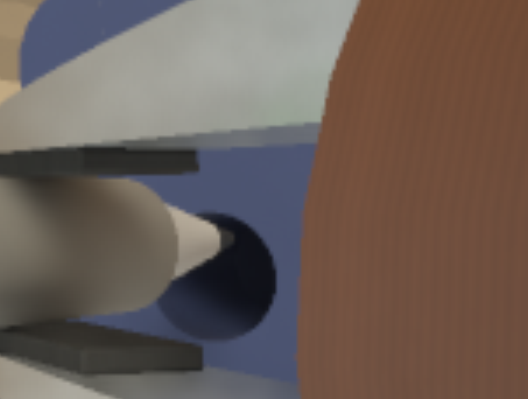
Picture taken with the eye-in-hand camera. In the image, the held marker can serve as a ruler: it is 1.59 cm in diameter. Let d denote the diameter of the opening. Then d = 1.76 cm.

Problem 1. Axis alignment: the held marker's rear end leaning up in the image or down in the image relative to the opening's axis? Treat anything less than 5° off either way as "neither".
neither

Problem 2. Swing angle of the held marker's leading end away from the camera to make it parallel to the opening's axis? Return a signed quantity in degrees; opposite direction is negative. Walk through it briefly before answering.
If it were straight, the held marker would be seen about 17° from end-on
It's seen about 27° from end-on
Its rear end leans 27 - 17 = 10° farther from the camera, so its leading end points closer to the camera
Answer: +10

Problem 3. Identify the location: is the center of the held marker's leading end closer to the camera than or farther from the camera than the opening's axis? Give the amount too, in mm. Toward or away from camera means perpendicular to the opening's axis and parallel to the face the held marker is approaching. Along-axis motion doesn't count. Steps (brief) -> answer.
Leading end at (229,238), opening at (211,276)
Gap along the axis ≈ 3.2 mm
Pushed straight in, it lands at (236,237)
Its miss has a component of 31.2 px closer to the camera
Scale that way ≈ 7.26 px/mm
Offset = 31.2 / 7.26 = 4.3 mm
Answer: 4.3 mm closer

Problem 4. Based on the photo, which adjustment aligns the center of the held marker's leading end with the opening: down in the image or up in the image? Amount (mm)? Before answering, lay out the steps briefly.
Leading end at (229,238), opening at (211,276)
Gap along the axis ≈ 3.2 mm
Pushed straight in, it lands at (236,237)
Its miss has a component of 35.0 px up in the image
Scale that way ≈ 7.44 px/mm
Offset = 35.0 / 7.44 = 4.7 mm
Answer: 4.7 mm down
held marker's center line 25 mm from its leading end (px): (132,243)
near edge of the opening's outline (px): (275,268)
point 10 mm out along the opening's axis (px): (187,280)
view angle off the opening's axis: 18°
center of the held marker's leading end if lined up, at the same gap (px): (204,277)
